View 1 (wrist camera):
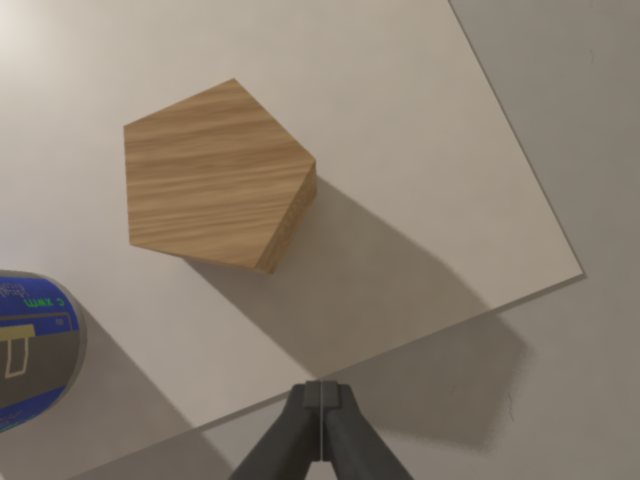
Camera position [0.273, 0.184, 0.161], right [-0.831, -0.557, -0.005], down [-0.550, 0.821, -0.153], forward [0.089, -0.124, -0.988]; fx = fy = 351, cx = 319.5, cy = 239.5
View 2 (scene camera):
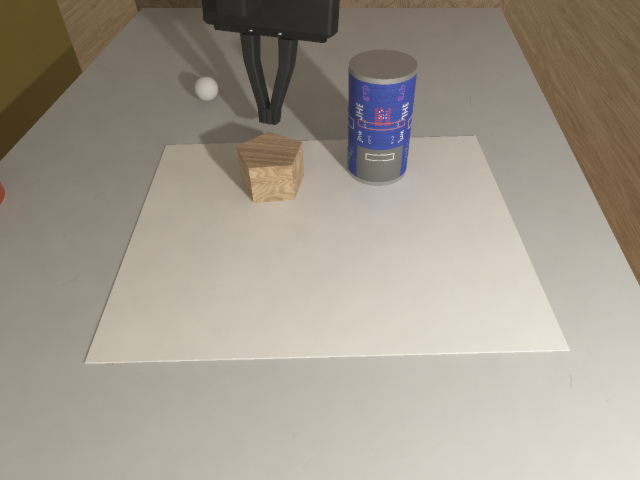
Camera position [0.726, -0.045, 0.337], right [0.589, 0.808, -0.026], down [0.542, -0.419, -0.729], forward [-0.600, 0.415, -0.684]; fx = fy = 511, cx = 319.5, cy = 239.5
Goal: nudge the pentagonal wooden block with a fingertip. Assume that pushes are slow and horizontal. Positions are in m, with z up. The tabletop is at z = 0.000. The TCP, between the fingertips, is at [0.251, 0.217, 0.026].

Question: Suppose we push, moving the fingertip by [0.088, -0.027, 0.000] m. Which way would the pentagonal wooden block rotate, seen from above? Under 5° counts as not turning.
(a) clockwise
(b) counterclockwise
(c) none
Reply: a

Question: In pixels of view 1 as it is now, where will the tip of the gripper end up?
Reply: [175, 212]

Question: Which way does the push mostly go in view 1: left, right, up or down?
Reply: up

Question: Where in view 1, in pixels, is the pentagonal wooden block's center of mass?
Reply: [228, 191]

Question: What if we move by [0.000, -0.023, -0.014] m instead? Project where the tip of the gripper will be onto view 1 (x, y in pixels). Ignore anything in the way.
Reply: [352, 345]

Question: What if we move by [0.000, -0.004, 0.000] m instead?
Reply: [327, 394]

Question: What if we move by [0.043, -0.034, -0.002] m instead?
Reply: [277, 262]

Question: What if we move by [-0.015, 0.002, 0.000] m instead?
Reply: [354, 434]
